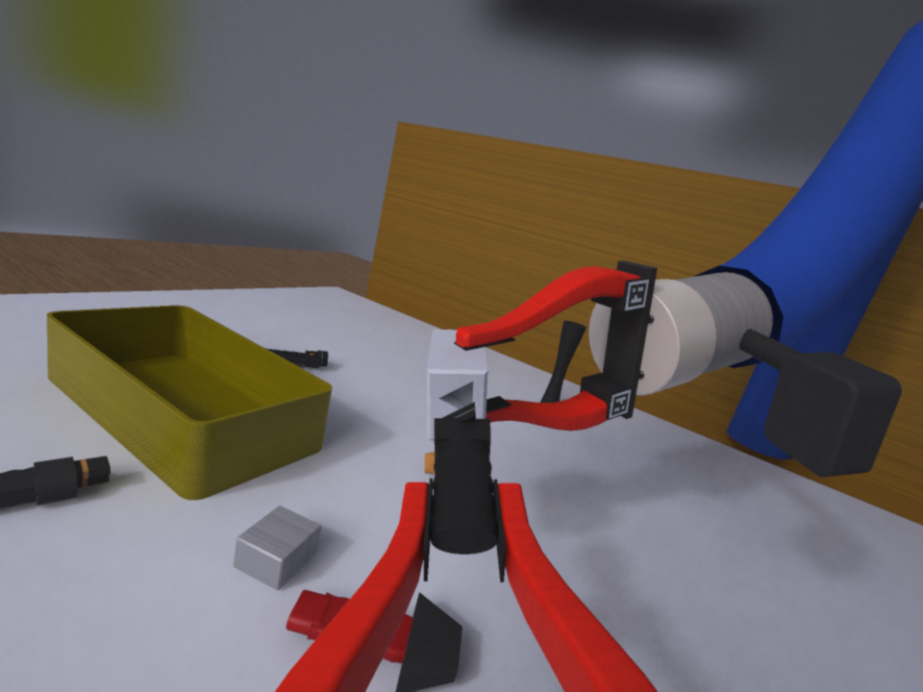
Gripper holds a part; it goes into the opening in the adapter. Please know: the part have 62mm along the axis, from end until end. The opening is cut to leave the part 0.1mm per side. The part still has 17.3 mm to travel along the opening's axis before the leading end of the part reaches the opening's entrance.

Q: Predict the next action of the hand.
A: It's lined up and straight, so push it straight in.
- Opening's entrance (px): (461, 398)
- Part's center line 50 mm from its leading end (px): (463, 508)
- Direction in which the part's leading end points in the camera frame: [-0.01, -0.36, 0.93]
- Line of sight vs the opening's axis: 27°
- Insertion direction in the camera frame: [-0.01, -0.36, 0.93]
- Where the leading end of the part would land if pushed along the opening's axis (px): (461, 398)
